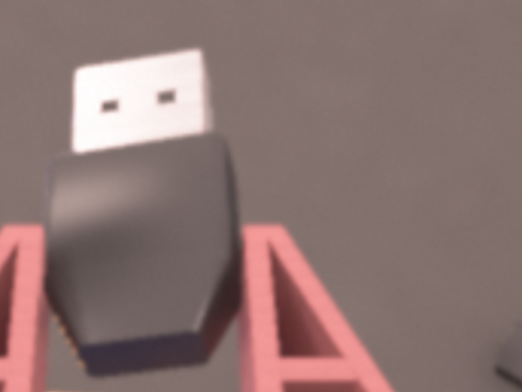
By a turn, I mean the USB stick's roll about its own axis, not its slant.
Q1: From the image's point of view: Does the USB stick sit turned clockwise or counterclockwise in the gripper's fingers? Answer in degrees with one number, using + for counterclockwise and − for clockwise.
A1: 13
